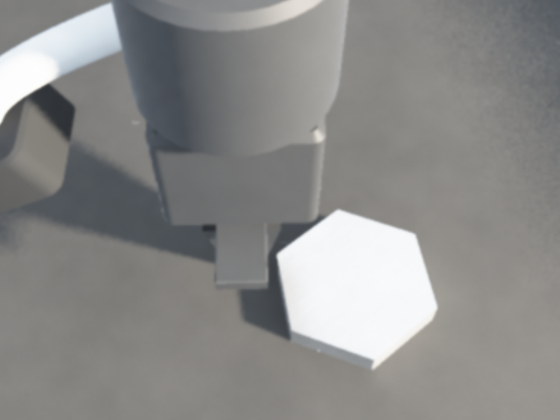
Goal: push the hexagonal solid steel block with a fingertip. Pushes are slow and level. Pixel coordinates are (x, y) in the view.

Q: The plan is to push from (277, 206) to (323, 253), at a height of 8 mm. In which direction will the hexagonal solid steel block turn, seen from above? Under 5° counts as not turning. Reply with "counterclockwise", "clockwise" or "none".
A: none
